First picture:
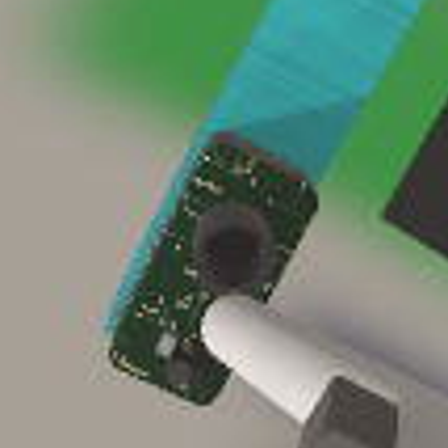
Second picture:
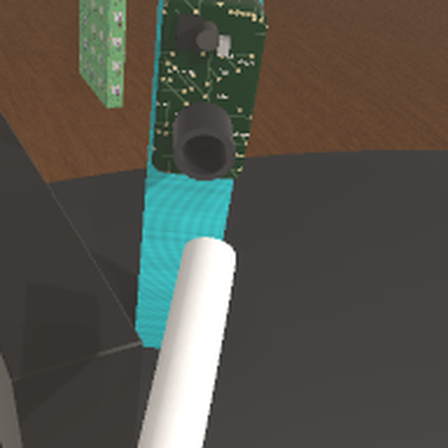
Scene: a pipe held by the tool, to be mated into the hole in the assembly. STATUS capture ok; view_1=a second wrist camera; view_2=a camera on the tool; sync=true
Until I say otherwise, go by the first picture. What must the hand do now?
Swing the pipe's back end 14° to the left and 7° toward the bottom of the picture, pivoting on its tip. Move the pipe 0.6 mm to the right and 1.1 mm toward the top of the picture. Then slide it straight in.
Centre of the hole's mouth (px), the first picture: [233, 257]
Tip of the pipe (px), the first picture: [234, 328]
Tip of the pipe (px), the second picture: [209, 255]
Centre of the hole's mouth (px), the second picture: [204, 155]
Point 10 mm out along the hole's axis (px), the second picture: [205, 174]
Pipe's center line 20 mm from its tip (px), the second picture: [193, 336]
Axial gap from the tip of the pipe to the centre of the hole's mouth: 43.7 mm
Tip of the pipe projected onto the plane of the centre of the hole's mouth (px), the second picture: [205, 151]
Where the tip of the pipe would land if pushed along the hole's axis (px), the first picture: [230, 262]
